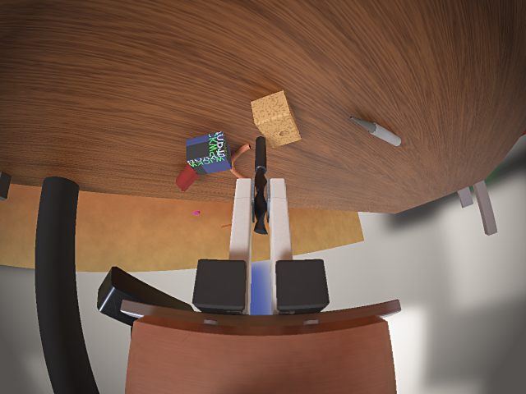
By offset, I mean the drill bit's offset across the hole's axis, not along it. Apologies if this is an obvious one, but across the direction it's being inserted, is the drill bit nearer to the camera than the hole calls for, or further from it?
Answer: nearer

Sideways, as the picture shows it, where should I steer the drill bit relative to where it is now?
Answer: Further right

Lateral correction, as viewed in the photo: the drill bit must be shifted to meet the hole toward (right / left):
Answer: Right

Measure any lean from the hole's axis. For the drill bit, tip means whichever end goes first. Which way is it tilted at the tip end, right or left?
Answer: right

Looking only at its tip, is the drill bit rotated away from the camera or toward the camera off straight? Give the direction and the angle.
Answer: Away from the camera, 26°
